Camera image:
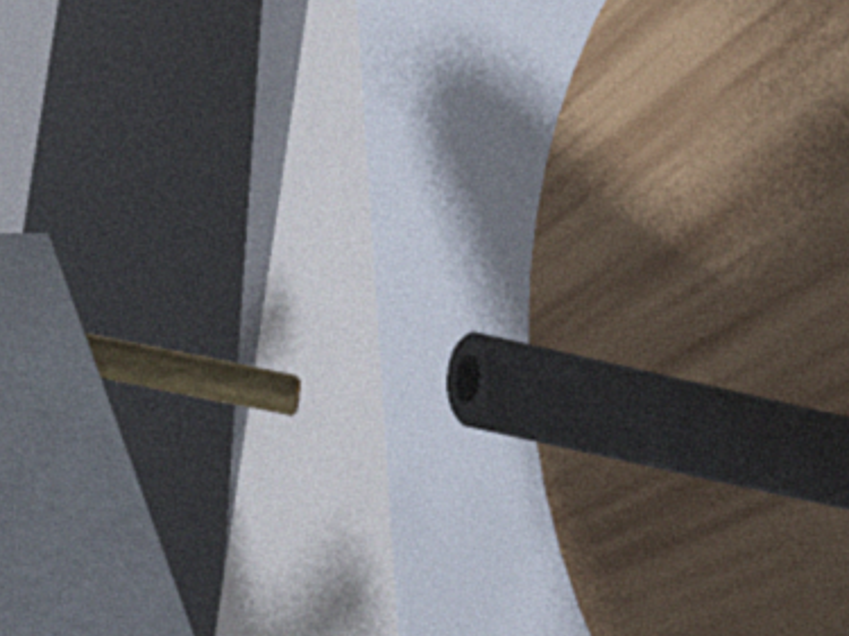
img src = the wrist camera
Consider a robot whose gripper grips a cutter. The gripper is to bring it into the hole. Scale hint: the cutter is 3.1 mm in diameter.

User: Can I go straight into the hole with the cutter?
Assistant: Not yet. Swing the cutter's tail end 17 degrees towards the camera, pivoting on its leading end. Shift the cutter 4.3 mm up in the image and 13.6 mm away from the camera. Then guide it straight in.
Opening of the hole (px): [466, 377]
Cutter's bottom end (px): [298, 396]
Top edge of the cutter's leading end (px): [300, 375]
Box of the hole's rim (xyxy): [454, 353, 478, 402]
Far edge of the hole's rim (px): [455, 375]
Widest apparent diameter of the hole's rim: 49 px
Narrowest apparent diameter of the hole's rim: 23 px
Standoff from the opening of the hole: 21.5 mm
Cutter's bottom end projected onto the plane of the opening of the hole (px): [544, 449]
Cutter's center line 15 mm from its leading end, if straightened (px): [119, 357]
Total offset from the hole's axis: 14.2 mm
